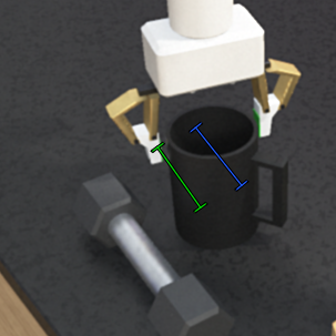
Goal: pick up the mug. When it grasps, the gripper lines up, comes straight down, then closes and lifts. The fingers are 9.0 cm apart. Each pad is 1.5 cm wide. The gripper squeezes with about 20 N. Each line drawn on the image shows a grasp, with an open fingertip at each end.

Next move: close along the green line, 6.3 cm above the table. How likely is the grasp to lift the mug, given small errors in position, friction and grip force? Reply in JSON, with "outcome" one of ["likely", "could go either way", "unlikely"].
{"outcome": "unlikely"}
